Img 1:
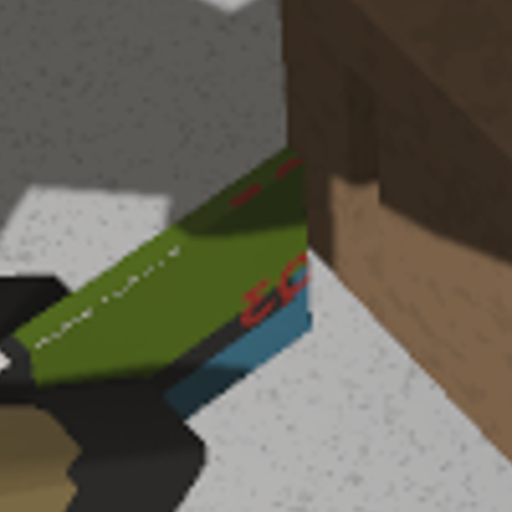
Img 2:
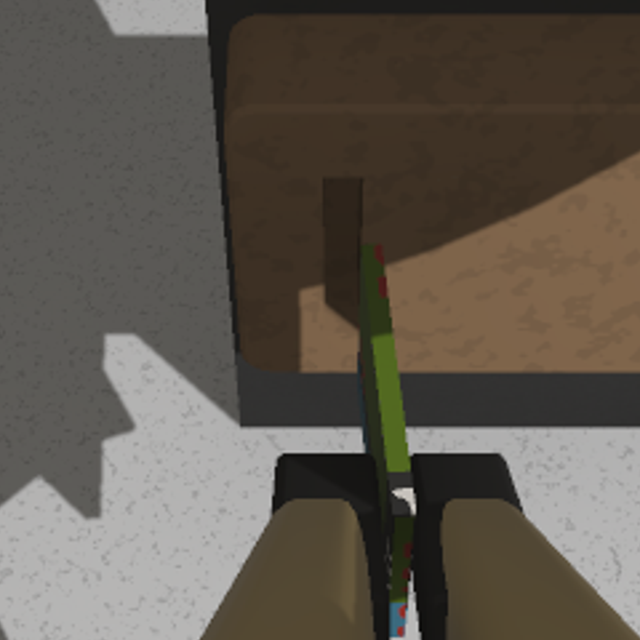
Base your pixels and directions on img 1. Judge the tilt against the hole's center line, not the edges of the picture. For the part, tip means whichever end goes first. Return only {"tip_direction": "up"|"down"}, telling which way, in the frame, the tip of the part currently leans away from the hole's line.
{"tip_direction": "up"}
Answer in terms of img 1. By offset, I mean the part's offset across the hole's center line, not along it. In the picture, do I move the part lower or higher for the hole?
Move it higher in the picture.
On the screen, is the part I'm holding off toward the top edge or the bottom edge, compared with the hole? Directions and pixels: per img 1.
bottom
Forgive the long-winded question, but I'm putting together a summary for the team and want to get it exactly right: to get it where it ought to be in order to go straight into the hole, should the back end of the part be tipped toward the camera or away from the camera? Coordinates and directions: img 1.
Away
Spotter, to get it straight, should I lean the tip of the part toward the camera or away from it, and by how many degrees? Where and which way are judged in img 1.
Toward the camera, 3°
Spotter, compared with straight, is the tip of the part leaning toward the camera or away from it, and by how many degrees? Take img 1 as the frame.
Away from the camera, 3°
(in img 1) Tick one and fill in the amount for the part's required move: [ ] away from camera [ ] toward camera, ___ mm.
Away from camera, 2 mm
